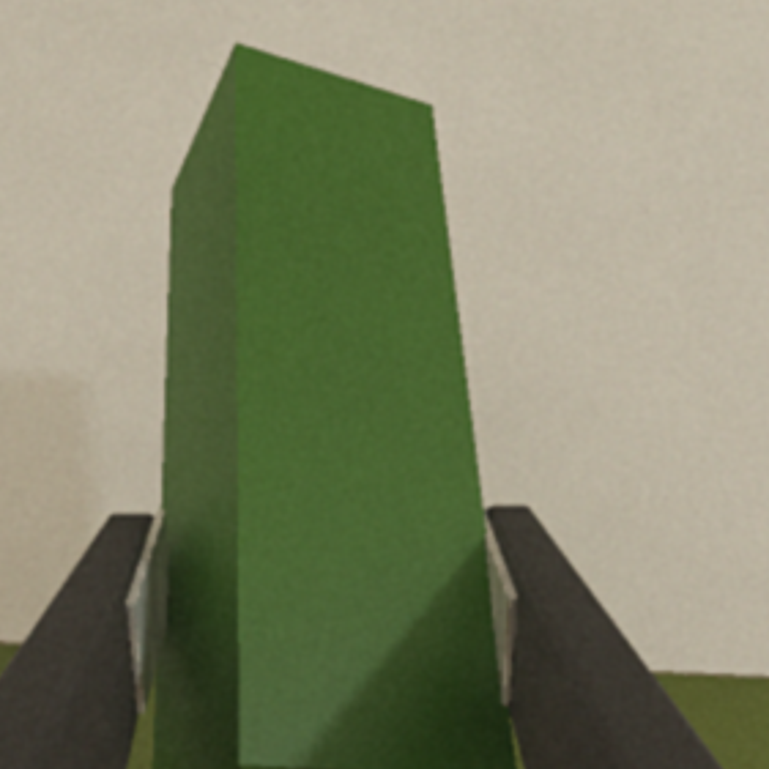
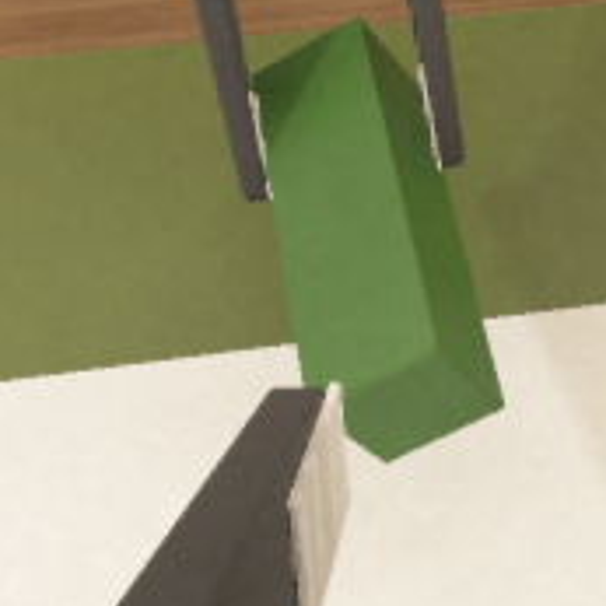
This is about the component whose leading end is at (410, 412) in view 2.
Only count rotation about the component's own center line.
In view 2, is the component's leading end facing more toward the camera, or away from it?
toward
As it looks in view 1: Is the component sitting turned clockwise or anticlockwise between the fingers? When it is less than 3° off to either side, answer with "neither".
clockwise
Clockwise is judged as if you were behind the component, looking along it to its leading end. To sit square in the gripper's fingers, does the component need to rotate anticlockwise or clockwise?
anticlockwise
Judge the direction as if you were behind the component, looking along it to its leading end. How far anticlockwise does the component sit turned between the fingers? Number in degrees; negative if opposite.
-24
